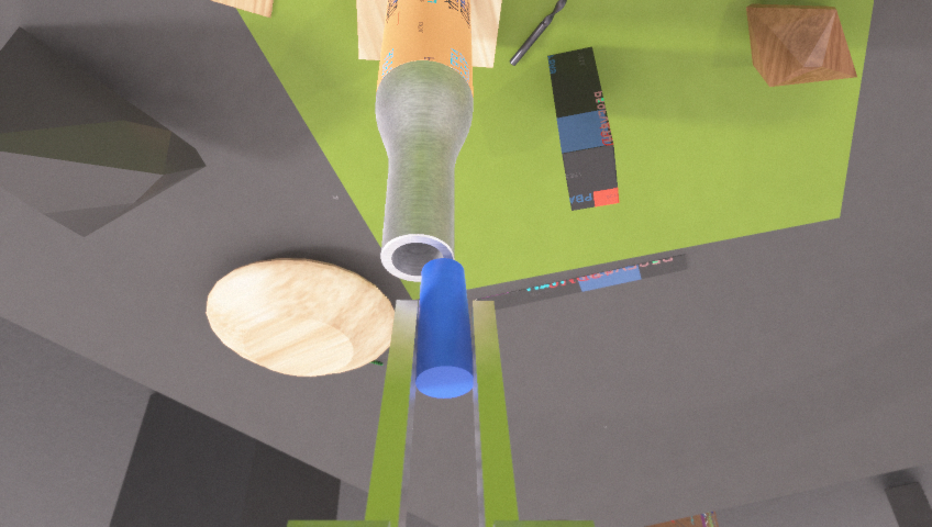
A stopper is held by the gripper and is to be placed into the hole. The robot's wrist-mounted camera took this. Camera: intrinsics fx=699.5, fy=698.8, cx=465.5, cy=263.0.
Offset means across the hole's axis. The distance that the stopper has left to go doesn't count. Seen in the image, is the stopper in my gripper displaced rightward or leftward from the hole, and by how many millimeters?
Rightward, 7.3 mm
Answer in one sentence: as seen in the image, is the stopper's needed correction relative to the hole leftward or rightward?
Its needed correction is leftward.
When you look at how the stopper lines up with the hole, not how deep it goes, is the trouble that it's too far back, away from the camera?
Yes
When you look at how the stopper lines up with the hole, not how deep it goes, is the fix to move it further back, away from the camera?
No
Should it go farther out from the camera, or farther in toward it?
Farther in toward the camera, 2.0 mm.
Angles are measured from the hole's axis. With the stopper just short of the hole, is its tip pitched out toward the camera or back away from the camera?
Back away from the camera
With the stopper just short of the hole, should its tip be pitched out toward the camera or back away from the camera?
Out toward the camera
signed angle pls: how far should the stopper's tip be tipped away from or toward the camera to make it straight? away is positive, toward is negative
-2.4°
